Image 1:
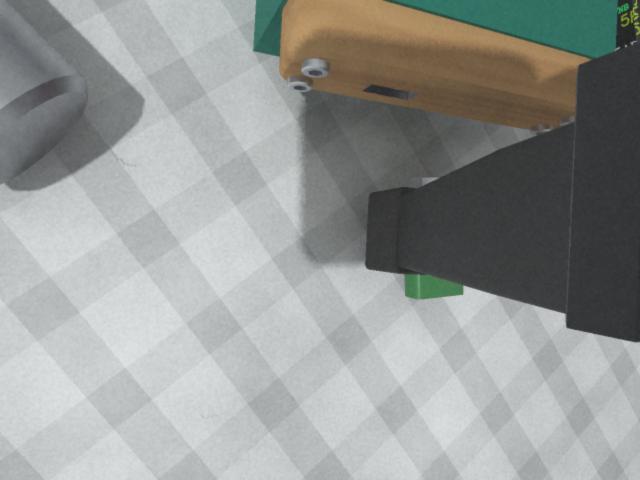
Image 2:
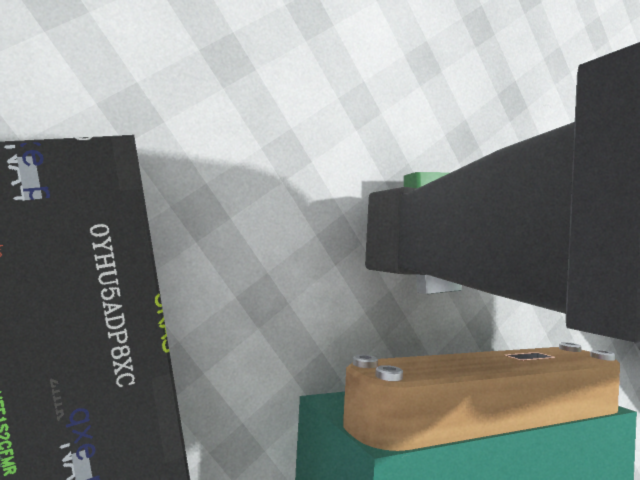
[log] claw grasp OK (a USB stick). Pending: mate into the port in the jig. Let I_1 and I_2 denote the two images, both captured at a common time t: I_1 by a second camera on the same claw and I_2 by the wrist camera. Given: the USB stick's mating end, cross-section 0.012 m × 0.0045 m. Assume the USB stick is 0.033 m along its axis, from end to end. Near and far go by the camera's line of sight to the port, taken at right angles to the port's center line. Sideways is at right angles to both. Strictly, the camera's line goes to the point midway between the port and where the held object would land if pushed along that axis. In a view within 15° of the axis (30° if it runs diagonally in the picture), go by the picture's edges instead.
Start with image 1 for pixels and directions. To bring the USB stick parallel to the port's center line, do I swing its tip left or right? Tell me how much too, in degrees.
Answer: 3 degrees right
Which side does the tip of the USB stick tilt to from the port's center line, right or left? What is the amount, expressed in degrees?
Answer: 3 degrees left
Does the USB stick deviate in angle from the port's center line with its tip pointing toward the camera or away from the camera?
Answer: toward
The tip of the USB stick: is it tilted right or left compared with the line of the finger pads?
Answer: left
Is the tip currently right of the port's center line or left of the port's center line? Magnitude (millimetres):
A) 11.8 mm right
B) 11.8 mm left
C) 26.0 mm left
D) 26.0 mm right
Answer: A
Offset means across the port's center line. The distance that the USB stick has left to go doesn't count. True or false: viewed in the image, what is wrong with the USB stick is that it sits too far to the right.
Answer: True
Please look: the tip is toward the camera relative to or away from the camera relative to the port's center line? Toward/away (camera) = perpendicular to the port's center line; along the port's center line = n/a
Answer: away
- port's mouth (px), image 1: [390, 92]
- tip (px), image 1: [434, 177]
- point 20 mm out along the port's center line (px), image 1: [386, 178]
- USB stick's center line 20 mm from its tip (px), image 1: [434, 249]
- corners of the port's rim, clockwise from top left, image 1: [361, 90], [371, 84], [419, 93], [407, 99]
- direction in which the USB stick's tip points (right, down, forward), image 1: [-0.02, -1.00, -0.06]
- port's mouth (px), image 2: [529, 356]
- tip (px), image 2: [439, 292]
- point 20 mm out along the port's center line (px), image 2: [533, 282]
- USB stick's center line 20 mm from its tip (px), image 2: [435, 220]
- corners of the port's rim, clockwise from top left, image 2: [506, 355], [537, 352], [553, 357], [521, 359]
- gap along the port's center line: 15.9 mm
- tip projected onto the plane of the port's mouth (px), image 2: [436, 349]
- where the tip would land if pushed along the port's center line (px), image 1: [437, 119]
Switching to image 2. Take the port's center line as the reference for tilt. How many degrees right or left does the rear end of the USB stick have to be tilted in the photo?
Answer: 6° right.
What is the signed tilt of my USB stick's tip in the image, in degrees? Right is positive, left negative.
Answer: 6°
